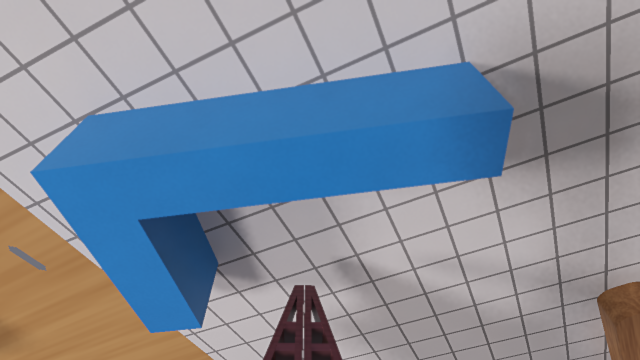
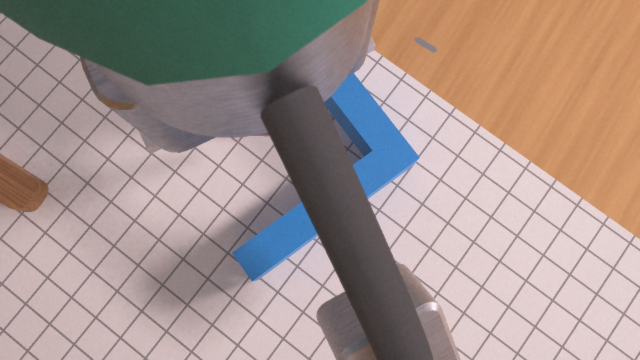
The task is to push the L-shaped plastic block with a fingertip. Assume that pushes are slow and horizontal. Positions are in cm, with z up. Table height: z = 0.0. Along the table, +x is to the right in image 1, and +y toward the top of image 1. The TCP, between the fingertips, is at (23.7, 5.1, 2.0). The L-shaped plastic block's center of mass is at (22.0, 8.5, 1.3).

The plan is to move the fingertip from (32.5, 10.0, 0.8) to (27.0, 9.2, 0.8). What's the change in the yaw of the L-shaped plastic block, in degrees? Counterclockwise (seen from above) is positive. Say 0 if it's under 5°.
0
